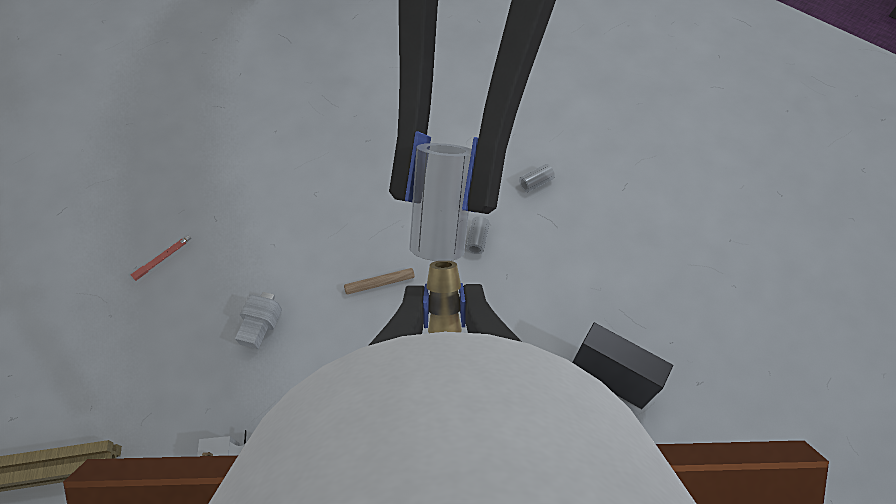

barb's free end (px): [443, 264]
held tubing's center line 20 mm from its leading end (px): [442, 185]
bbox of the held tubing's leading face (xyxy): [409, 241, 464, 261]
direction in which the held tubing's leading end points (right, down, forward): [-0.09, 0.93, 0.37]
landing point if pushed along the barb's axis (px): [437, 263]
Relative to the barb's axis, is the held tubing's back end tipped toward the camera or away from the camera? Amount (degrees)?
3.4 degrees toward
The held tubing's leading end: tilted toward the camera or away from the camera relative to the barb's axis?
away
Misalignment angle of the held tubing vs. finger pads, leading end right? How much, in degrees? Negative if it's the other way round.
-4.5
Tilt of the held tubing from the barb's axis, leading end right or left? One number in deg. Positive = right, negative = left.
-6.3
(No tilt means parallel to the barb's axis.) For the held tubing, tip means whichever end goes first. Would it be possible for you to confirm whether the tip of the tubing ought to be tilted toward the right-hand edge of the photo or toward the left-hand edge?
It ought to be tilted toward the right-hand edge.
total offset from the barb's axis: 2.0 mm
